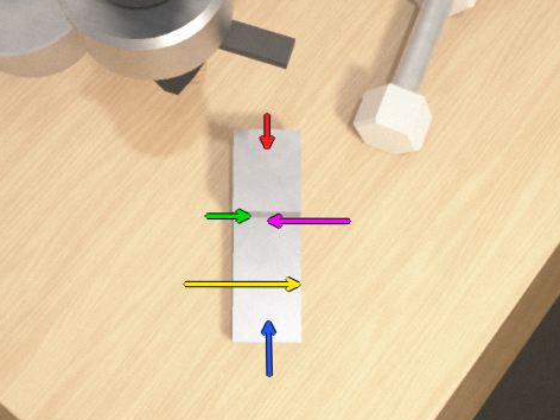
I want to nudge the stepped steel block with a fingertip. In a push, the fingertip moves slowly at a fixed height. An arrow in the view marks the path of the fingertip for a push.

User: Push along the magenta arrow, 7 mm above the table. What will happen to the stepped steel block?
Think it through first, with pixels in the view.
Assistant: The push goes from (348, 221) to (270, 220).
In the view, it goes mostly left.
The center of mass is at (266, 219).
The push's line passes through the center of mass.
Pushing left, through the center of mass, slides it with almost no turn.
Answer: It slides along with almost no turn.
